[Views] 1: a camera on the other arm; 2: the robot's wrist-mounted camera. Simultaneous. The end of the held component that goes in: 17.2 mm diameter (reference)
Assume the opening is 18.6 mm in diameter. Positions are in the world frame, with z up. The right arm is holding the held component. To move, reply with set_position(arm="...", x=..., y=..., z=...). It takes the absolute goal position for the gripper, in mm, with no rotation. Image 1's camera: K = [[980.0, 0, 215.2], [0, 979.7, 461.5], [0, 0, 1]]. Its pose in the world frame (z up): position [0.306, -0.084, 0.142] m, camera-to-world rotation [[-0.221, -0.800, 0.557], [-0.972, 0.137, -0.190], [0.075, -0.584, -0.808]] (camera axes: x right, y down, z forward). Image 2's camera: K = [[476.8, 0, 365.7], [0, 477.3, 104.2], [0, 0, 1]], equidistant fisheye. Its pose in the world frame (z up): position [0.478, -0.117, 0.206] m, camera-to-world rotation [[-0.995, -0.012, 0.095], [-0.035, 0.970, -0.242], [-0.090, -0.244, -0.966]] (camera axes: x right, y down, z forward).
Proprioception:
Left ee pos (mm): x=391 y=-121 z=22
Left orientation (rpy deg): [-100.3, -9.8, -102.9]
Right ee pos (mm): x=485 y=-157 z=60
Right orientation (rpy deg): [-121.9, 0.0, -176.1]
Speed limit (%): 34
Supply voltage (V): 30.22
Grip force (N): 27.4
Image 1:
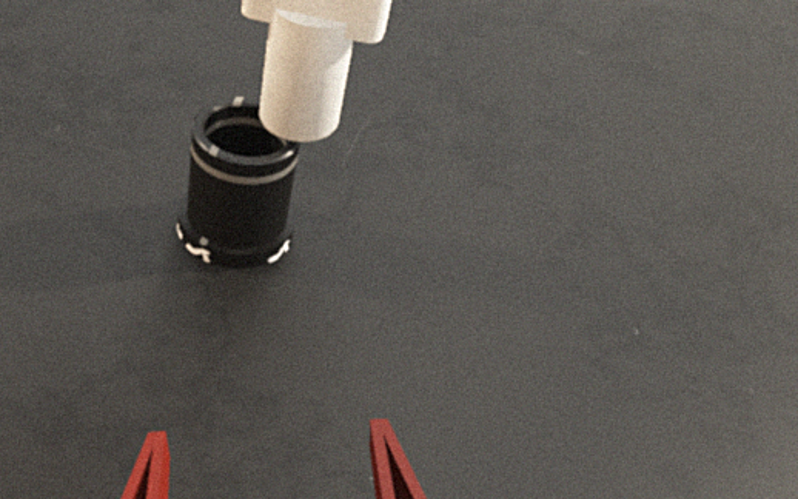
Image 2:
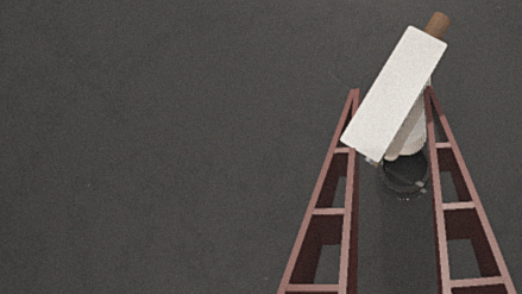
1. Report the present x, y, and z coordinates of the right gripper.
x=485 y=-157 z=60
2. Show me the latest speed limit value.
34%
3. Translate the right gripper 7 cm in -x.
set_position(arm="right", x=415, y=-157, z=60)
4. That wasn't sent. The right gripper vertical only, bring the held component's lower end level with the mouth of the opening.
set_position(arm="right", x=485, y=-157, z=59)
